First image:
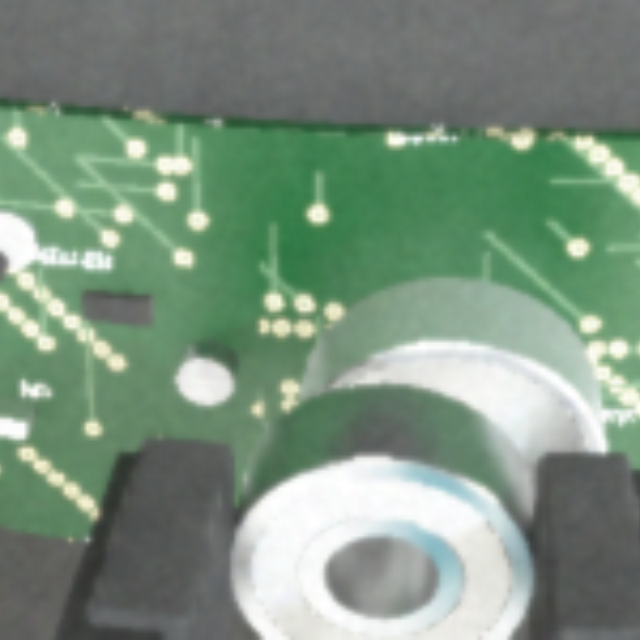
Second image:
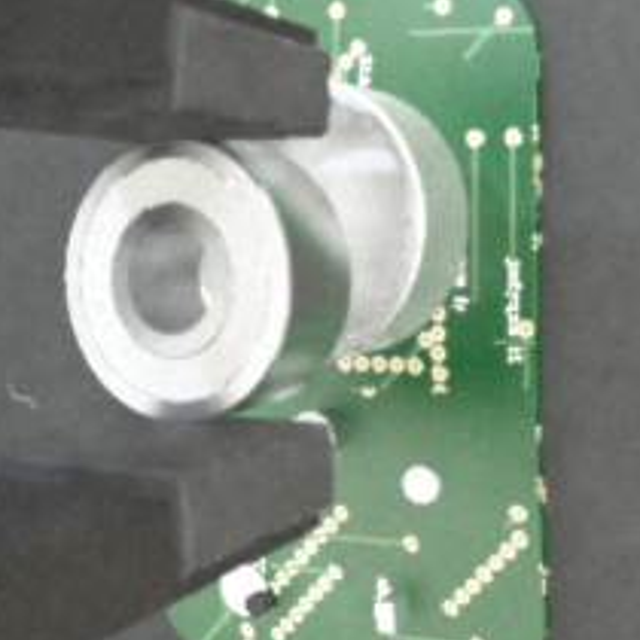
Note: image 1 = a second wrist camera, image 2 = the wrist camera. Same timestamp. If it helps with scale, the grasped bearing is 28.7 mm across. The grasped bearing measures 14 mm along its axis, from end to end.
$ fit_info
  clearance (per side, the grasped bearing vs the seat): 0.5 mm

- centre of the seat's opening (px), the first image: (447, 473)
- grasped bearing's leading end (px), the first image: (387, 496)
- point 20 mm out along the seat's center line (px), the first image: (441, 586)
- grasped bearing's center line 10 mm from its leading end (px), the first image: (382, 553)
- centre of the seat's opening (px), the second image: (292, 222)
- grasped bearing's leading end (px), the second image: (239, 276)
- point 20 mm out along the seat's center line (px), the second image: (201, 224)
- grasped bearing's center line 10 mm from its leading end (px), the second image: (190, 279)
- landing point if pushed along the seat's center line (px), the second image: (274, 272)
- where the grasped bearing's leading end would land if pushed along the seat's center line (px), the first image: (391, 452)
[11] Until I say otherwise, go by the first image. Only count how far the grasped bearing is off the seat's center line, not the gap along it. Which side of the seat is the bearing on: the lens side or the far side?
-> the lens side
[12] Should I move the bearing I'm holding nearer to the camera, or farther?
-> I should move it farther.
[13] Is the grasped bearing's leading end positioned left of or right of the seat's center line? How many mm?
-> 5.9 mm left
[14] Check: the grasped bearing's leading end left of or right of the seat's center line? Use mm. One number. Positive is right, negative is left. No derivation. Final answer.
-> -5.9
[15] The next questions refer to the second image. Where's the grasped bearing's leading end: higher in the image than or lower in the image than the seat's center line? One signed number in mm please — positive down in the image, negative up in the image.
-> +5.6
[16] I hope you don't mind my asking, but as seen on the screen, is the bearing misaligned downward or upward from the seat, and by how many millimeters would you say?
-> Downward, 5.6 mm
